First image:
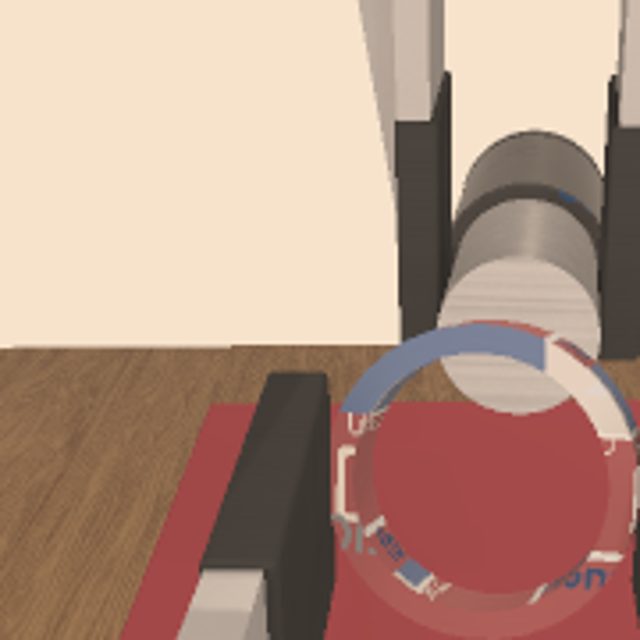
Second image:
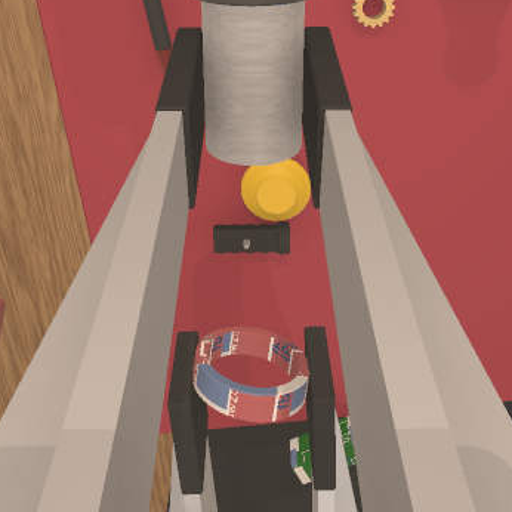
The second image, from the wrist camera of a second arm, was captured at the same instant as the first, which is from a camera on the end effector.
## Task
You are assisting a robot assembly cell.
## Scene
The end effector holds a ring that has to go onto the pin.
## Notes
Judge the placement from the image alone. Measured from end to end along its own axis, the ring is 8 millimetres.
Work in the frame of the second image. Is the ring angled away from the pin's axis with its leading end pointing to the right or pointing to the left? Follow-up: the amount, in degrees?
Right, 9°
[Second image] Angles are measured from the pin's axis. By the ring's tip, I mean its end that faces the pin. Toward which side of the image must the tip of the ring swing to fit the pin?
Left
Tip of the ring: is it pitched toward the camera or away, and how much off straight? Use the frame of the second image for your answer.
Away, 13°
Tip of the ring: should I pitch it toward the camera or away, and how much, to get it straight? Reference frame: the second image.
Toward, 13°
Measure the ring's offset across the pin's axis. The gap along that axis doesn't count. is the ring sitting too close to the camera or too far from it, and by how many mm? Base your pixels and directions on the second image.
too close to the camera, 5.7 mm
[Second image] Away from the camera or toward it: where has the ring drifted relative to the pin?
Toward it
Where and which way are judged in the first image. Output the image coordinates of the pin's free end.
(518, 337)
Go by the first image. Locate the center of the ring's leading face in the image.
(492, 472)
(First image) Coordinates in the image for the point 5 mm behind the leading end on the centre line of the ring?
(483, 480)
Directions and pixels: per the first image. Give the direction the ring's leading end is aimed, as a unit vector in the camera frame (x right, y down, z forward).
[0.22, -0.16, 0.96]
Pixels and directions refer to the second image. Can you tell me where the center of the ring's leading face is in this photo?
(253, 357)
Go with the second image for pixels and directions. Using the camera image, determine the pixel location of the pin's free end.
(253, 143)
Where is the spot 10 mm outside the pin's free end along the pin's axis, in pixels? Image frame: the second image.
(253, 177)
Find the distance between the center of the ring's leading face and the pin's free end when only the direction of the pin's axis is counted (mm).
65.8 mm
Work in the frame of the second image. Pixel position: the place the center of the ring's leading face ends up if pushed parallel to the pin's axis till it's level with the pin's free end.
(251, 153)
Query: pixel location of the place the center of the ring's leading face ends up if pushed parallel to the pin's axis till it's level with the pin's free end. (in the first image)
(516, 301)
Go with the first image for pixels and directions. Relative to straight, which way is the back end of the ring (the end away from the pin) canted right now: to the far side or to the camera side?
Camera side
